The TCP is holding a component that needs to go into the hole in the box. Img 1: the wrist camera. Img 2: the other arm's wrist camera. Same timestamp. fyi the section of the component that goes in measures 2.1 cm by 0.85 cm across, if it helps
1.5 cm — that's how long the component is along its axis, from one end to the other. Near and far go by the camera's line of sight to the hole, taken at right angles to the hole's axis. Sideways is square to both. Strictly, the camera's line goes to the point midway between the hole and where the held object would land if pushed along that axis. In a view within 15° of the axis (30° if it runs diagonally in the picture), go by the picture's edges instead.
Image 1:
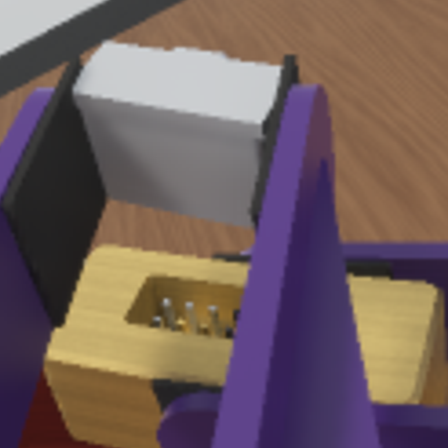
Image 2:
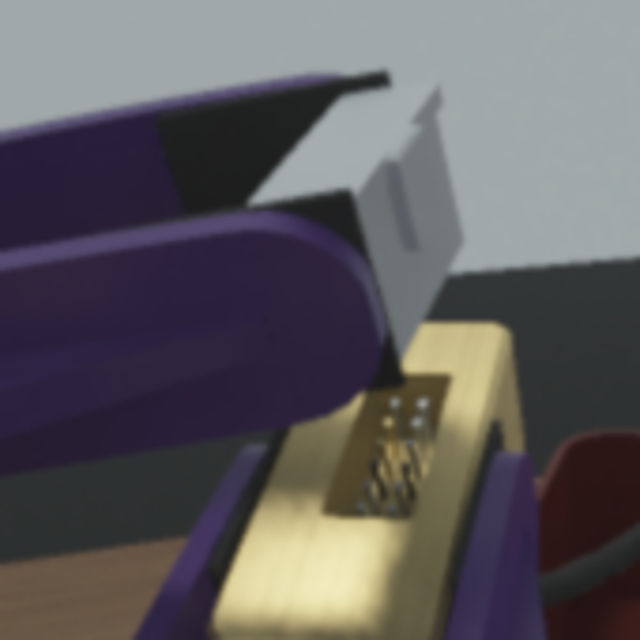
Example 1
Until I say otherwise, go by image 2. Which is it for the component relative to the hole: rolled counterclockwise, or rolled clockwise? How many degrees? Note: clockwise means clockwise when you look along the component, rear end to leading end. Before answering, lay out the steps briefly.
Across its leading end, its midline runs from (345, 305) to (434, 303)
Matched to the hole, that would run from (344, 307) to (435, 300)
So it's rolled about 6° clockwise
So: Clockwise, 6 degrees
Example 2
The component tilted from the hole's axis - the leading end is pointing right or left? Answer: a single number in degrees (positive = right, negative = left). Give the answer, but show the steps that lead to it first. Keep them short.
Leading end at (389, 304)
10 mm back along its center line: (361, 203)
If it were straight, that would be at (371, 202)
The difference has a component of 10.1 px left
At about 12.05 px/mm, that's 10.1 / 12.05 = 0.8 mm
Its rear end leans asin(0.8 / 10) = 5° that way, so its leading end points right
So: 5
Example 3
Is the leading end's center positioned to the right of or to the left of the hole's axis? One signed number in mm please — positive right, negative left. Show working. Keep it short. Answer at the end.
Leading end at (389, 304), hole at (390, 440)
Gap along the axis ≈ 15.7 mm
Pushed straight in, it lands at (416, 441)
Its miss has a component of 25.7 px right
Scale that way ≈ 10.36 px/mm
Offset = 25.7 / 10.36 = 2.5 mm
So: 2.5
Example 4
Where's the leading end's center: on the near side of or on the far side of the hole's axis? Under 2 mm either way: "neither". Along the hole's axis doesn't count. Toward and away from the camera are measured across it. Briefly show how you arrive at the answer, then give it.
Image 2: leading end at (389, 304), hole at (390, 440)
Image 1: leading end at (204, 191), hole at (218, 309)
Let g be the gap along the axis, d the offset away from image 2's camera, and s the offset to the right in image 2
s ≈ 2.5 mm
In image 2 it looks 11.5 mm out along the axis: 0.77 g + 0.63 d - 0.01 s = 11.5
In image 1 it looks 1.3 mm across the axis (right is positive): -0.99 d + 0.12 s = 1.3
Solving: g = 15.8 mm, d = -1.0 mm
So: neither
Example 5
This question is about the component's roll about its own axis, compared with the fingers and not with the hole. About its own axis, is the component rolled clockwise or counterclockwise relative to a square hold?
Clockwise
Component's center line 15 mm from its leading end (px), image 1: (178, 83)
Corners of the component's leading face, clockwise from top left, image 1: (139, 151), (305, 181), (277, 235), (105, 200)
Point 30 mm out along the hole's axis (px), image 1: (173, 96)
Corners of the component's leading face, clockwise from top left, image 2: (384, 242), (467, 239), (395, 379), (301, 378)
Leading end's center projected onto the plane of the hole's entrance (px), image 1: (225, 294)
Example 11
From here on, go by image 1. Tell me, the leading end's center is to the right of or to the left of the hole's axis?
Right
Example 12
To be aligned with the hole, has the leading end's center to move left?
Yes
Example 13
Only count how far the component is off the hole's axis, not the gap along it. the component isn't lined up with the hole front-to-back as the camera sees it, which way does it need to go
forward, toward the camera
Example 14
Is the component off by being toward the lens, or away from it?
Away from the lens, 2.3 mm.
